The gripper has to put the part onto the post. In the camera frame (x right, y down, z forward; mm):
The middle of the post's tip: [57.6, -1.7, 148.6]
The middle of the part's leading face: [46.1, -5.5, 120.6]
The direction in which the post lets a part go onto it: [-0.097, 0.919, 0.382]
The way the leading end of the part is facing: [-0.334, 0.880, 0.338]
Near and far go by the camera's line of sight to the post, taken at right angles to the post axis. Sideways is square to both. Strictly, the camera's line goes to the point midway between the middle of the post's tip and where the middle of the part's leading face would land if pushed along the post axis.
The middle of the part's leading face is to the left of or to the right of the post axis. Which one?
left

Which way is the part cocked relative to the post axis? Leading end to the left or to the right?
left

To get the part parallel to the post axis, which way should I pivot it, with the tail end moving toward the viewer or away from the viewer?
toward

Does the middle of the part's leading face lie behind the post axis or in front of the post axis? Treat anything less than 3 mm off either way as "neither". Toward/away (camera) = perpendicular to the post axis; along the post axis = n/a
in front
